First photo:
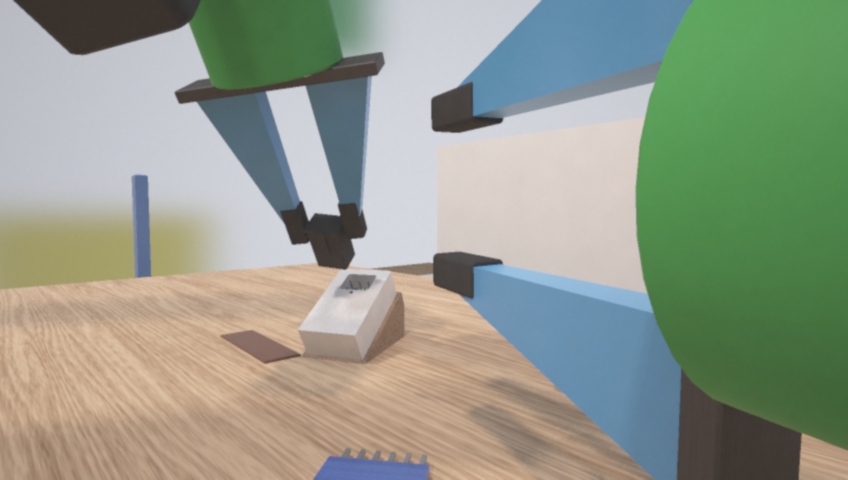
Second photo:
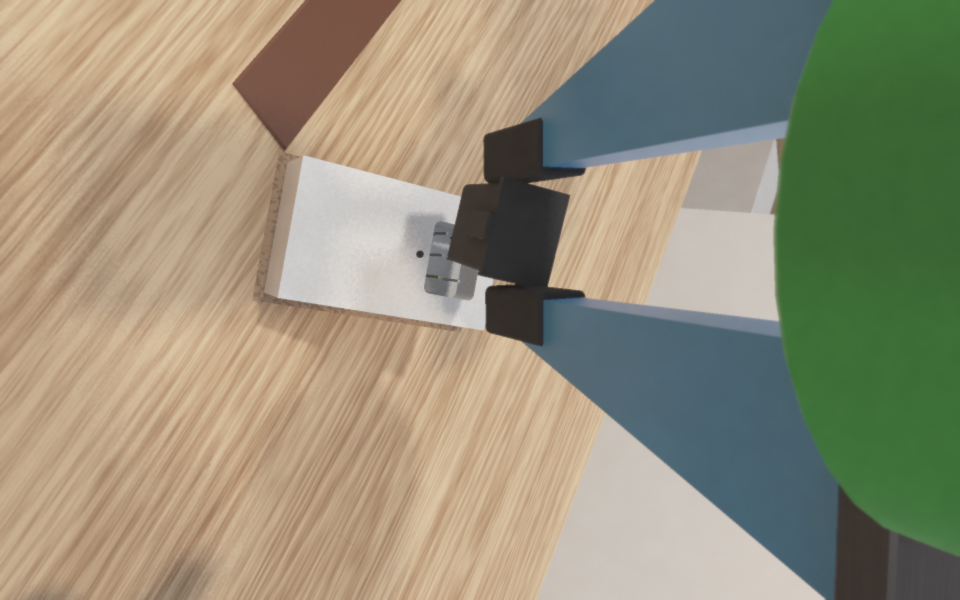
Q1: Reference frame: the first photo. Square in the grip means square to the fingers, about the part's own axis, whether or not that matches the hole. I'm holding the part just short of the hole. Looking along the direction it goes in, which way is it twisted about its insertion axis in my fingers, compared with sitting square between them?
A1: Clockwise
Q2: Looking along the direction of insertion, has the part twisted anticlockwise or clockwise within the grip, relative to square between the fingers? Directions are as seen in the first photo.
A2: clockwise
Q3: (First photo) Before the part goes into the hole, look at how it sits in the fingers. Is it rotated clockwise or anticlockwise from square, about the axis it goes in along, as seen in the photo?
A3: It's rotated clockwise from square.
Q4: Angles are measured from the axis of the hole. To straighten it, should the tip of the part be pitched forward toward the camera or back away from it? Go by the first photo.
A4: The tip should be pitched forward toward the camera.
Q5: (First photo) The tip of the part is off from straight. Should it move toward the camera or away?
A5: toward
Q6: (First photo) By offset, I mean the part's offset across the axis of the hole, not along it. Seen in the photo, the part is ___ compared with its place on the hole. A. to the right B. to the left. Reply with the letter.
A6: B
